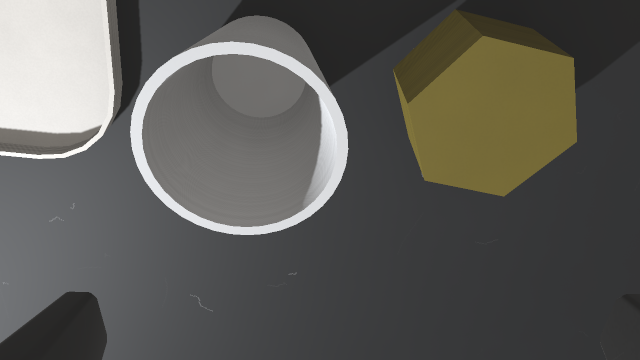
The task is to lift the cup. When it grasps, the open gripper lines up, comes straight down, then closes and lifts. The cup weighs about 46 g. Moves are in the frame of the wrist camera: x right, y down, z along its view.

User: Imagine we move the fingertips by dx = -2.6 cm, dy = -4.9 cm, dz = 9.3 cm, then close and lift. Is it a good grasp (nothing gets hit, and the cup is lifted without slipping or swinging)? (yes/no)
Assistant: yes

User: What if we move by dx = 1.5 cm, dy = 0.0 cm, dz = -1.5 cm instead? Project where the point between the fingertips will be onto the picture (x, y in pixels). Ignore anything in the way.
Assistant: [459, 342]

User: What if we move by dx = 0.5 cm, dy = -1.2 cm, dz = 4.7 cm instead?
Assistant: [363, 230]

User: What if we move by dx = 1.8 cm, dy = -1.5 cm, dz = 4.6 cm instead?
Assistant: [411, 218]

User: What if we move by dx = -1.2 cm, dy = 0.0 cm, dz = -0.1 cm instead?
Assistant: [294, 319]
